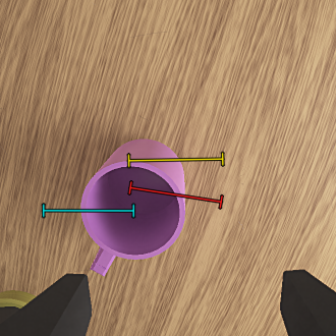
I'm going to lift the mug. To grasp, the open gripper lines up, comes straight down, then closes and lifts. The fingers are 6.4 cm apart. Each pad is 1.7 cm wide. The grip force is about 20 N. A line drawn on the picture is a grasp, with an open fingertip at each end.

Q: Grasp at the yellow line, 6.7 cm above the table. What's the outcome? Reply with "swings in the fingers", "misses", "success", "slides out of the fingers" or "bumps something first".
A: bumps something first
